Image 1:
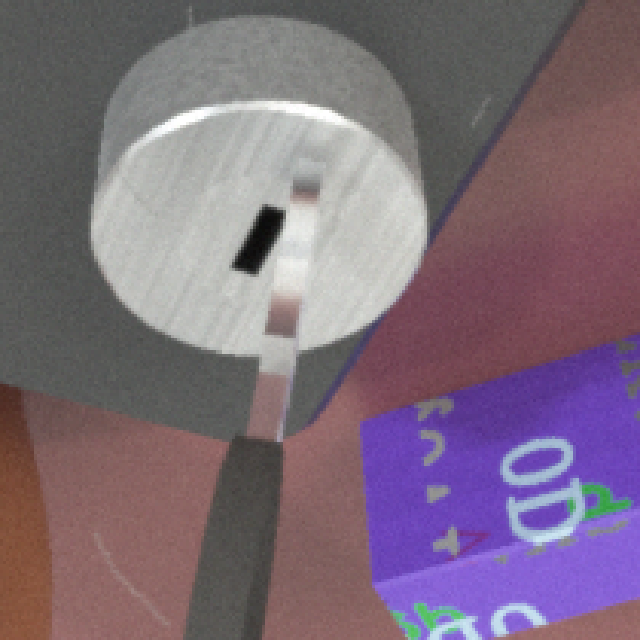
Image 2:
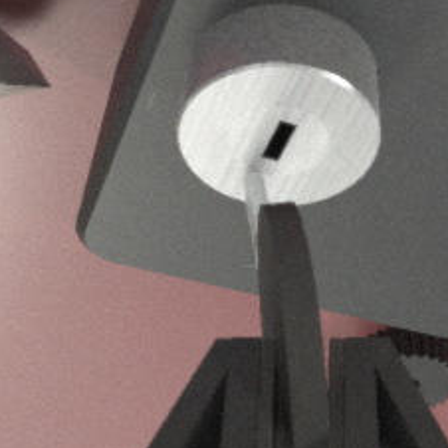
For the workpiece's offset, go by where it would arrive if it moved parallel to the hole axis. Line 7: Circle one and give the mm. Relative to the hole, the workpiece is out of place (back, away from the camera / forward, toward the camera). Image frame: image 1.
Forward, toward the camera, 7.5 mm

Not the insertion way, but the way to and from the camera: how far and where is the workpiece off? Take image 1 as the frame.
7.5 mm too close to the camera

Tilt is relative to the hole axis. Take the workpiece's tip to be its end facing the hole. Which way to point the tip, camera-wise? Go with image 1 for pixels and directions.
Away from the camera.

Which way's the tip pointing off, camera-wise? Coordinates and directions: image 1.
Toward the camera.

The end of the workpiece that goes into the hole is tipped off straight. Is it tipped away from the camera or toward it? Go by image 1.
toward

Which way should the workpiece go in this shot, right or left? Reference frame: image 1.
It should go left.

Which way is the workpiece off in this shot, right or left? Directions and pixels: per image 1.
It's off to the right.

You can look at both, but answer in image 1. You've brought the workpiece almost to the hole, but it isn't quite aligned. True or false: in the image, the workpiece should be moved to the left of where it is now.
True

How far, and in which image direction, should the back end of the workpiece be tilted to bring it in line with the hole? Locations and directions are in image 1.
11° to the right

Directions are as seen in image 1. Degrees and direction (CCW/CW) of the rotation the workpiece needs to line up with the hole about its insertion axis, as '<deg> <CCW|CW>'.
21 CW
